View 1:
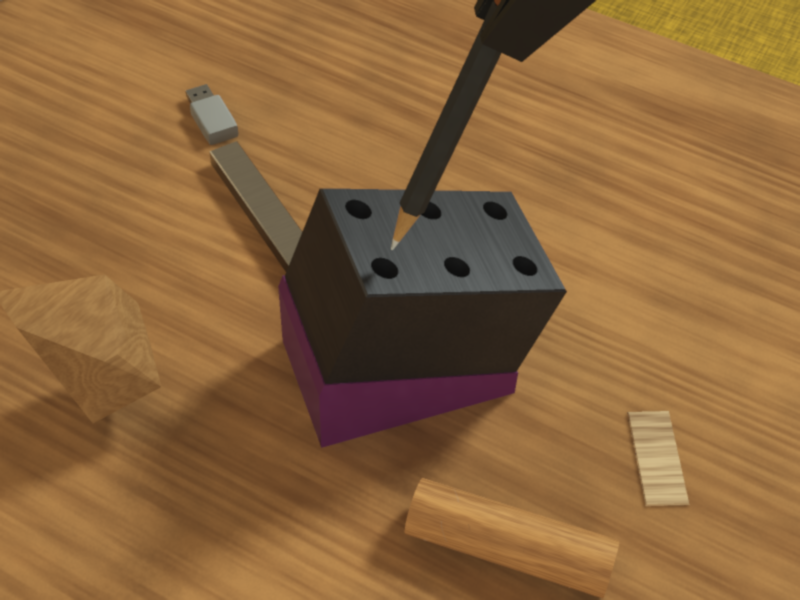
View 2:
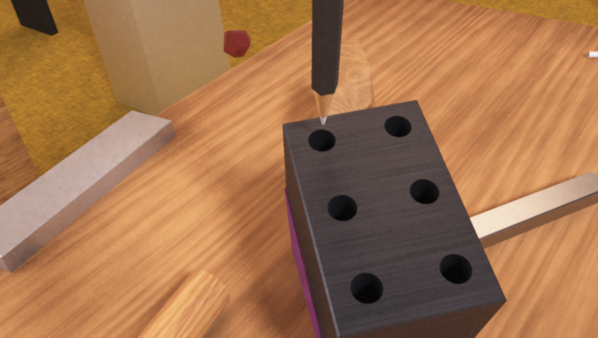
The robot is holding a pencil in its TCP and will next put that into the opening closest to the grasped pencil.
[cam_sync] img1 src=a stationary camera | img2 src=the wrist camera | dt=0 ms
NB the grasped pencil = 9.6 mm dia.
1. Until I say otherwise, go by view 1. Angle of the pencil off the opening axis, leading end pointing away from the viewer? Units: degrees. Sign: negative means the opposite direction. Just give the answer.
0

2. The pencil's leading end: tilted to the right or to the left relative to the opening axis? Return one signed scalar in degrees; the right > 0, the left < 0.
0

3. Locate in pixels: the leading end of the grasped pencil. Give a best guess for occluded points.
(392, 249)

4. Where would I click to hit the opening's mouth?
(384, 268)

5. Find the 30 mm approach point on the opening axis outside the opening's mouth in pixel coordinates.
(412, 210)

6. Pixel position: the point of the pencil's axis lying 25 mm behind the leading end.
(415, 199)

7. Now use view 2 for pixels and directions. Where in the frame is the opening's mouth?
(321, 140)

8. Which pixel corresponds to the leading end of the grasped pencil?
(323, 123)

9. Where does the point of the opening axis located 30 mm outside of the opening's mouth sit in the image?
(323, 89)

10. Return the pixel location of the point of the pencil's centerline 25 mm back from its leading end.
(325, 78)

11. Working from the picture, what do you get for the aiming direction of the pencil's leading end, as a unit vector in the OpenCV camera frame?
[0.01, 0.55, 0.83]

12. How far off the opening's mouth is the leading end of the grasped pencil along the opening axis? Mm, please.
9.9 mm

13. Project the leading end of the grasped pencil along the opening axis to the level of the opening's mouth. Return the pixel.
(322, 139)

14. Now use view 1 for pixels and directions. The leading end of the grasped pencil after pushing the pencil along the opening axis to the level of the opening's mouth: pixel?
(383, 267)

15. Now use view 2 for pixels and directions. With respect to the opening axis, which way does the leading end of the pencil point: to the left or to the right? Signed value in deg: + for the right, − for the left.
0
